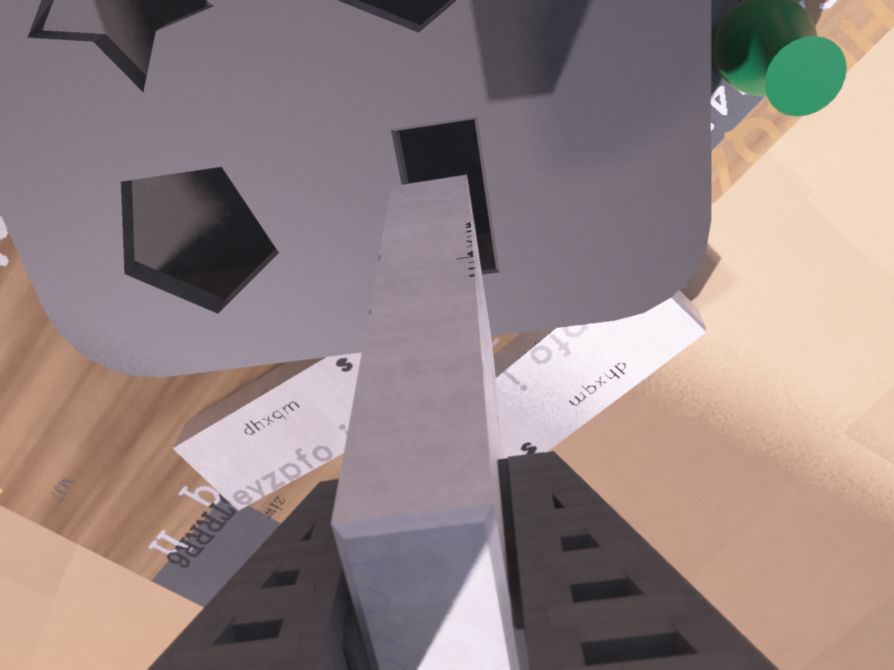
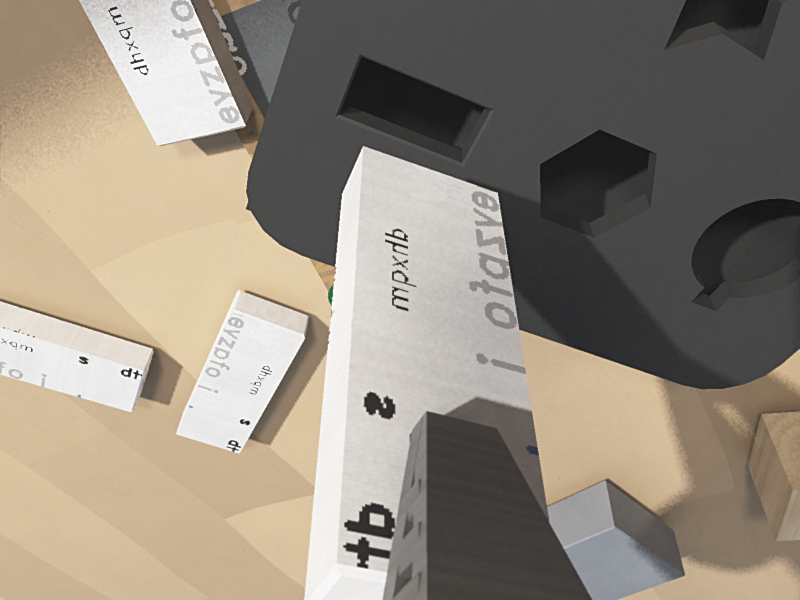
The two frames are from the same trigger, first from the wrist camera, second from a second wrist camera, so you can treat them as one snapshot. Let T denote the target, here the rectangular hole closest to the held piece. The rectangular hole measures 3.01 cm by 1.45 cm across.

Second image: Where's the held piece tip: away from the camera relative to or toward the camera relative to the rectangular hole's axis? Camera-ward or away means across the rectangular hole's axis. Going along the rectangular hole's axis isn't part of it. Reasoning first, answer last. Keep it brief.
The second image: tip at [419, 190], rectangular hole at [414, 113]
The first image: tip at [443, 261], rectangular hole at [447, 203]
Let g be the gap along the axis, d the offset away from the second image's camera, and s the offset to the right in the second image
s ≈ 1.9 mm
In the second image it looks 14.1 mm out along the axis: 0.46 g + 0.89 d - 0.01 s = 14.1
In the first image it looks 9.0 mm out along the axis: 0.38 g - 0.49 d - 0.78 s = 9.0
Solving: g = 28.8 mm, d = 1.0 mm
Answer: Away

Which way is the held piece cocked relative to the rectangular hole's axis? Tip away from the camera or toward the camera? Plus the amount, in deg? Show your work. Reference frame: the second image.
Tip at [419, 190]
30 mm back along its center line: [423, 303]
If it were straight, that would be at [415, 295]
The difference has a component of 7.3 px away from the camera
At about 4.65 px/mm, that's 7.3 / 4.65 = 1.6 mm
Its tail end leans asin(1.6 / 30) = 3° that way, so its tip points toward the camera
Answer: Toward, 3°
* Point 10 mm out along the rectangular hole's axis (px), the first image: [446, 225]
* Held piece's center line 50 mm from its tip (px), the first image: [442, 442]
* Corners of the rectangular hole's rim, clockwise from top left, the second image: [361, 57], [491, 111], [462, 164], [338, 116]
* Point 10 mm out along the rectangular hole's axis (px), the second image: [413, 136]
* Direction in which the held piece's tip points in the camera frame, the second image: [0.00, -0.71, 0.71]
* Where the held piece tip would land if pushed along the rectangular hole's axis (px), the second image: [422, 117]
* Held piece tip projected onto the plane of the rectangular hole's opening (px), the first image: [446, 193]
